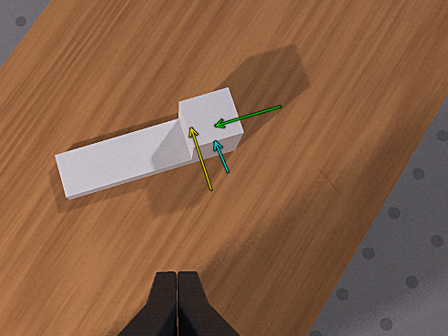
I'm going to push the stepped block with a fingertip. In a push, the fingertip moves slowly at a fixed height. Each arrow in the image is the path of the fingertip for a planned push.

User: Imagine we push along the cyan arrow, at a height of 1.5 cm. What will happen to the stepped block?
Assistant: It slides, and turns counterclockwise by about 15° (seen from above).
